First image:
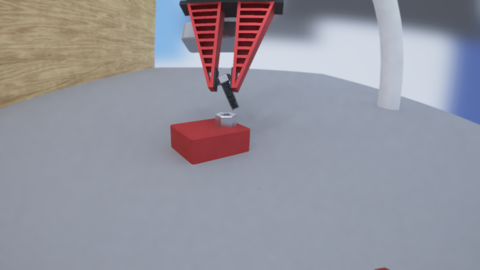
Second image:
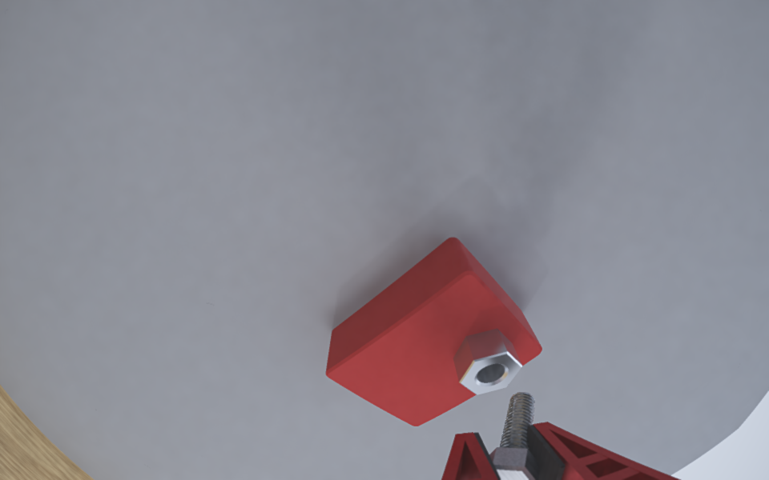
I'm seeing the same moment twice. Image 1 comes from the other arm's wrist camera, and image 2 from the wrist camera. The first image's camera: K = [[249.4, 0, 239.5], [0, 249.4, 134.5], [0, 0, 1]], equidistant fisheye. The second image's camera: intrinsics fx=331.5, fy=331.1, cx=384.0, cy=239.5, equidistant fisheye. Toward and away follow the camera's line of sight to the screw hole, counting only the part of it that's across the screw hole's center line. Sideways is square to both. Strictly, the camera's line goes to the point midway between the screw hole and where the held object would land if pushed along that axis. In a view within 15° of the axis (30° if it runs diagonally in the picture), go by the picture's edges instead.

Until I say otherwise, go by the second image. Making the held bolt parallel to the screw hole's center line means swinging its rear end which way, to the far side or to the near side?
far side
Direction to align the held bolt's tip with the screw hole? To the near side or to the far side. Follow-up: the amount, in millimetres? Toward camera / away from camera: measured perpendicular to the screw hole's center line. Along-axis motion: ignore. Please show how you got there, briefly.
The second image: leading end at (522, 401), screw hole at (491, 375)
The first image: leading end at (235, 109), screw hole at (226, 114)
Let g be the gap along the axis, d the offset away from the second image's camera, and s the offset to the right in the second image
s ≈ 5.8 mm
In the second image it looks 10.9 mm out along the axis: 0.8 g + 0.6 d - 0.02 s = 10.9
In the first image it looks 4.8 mm out along the axis: 0.97 g - 0.23 d + 0.07 s = 4.8
Solving: g = 6.7 mm, d = 9.4 mm
So: near side, 9.4 mm
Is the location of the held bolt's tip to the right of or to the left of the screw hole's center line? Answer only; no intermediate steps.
right
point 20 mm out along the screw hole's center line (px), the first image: (226, 92)
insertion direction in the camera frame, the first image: [-0.04, 0.95, 0.31]
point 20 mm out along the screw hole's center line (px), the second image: (510, 432)
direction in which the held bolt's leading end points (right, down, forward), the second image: [0.43, -0.23, 0.87]
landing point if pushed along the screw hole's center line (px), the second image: (515, 384)
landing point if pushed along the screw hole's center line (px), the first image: (235, 116)
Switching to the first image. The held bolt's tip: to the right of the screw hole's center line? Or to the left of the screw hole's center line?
right
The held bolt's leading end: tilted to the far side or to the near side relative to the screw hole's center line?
near side
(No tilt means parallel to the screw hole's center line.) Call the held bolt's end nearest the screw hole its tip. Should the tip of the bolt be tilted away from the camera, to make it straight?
Yes
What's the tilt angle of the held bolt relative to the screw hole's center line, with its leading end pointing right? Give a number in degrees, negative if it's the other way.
25
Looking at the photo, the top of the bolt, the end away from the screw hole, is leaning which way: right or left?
left
